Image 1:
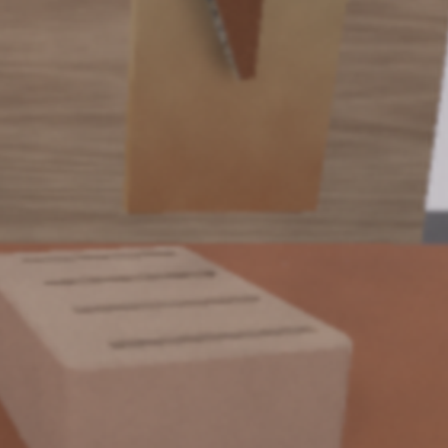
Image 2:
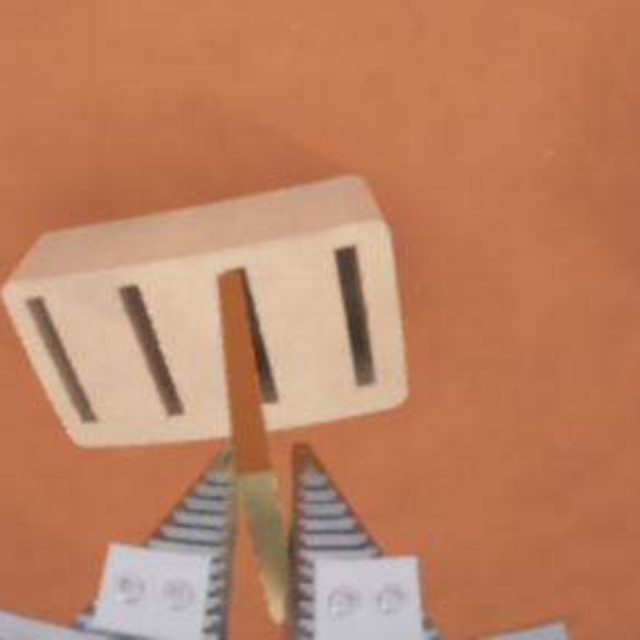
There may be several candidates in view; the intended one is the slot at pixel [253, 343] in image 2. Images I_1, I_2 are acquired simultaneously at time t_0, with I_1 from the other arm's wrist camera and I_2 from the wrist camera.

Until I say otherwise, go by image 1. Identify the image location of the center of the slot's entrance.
[169, 303]
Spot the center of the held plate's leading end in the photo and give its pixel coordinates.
[221, 210]
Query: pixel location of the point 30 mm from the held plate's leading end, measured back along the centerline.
[232, 93]
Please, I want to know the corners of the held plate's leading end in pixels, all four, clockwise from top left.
[122, 208], [308, 206], [316, 212], [127, 214]
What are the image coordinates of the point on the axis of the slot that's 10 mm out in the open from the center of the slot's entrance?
[170, 267]
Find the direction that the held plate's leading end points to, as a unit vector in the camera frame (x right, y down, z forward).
[-0.06, 0.87, 0.49]
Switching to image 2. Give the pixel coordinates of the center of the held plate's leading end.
[243, 359]
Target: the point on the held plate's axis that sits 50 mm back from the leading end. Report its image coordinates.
[265, 507]
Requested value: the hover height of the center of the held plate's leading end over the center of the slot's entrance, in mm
25.2 mm
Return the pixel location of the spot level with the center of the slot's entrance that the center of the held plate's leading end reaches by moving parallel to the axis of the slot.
[245, 306]
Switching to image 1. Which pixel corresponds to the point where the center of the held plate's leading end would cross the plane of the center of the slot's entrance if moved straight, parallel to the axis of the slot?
[216, 300]
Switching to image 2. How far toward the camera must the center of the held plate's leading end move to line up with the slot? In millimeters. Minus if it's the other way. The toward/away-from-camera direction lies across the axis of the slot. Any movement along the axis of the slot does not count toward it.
-13.9
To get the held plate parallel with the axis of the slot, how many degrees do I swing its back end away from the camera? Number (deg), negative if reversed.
1.3
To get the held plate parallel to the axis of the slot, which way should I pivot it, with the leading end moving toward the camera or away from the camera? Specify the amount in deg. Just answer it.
toward, 1.3°
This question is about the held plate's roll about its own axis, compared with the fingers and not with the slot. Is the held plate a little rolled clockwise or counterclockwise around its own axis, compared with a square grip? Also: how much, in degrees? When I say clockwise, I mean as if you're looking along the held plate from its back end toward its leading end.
counterclockwise, 9.9°
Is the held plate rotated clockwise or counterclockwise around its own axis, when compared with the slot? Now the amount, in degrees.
clockwise, 4.3°
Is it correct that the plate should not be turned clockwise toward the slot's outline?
Yes
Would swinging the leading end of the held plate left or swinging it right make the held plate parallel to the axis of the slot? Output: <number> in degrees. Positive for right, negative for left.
5.8
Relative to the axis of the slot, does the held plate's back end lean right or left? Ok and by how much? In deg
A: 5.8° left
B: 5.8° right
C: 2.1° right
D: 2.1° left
B
